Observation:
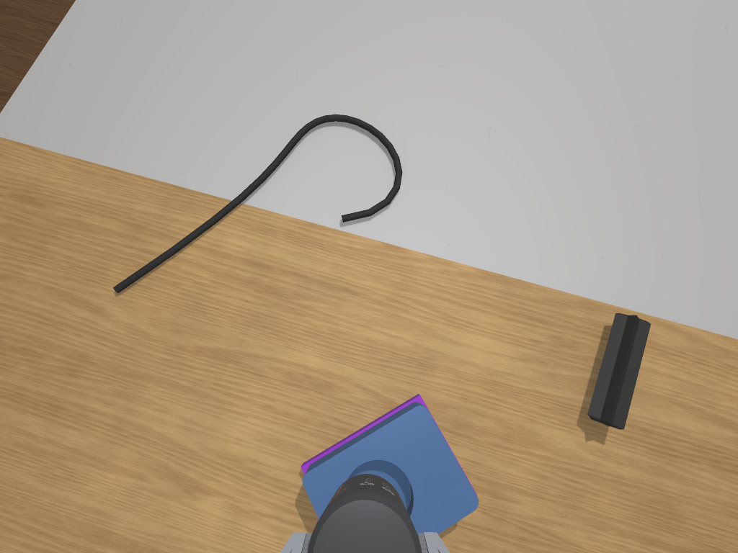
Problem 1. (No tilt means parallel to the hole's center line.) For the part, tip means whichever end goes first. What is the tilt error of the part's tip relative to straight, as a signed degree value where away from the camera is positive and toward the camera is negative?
+10.9°
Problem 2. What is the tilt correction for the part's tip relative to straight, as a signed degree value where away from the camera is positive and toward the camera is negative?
-10.9°
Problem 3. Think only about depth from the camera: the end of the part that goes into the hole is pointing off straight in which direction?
Away from the camera
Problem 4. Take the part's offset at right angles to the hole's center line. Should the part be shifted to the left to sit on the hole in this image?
No
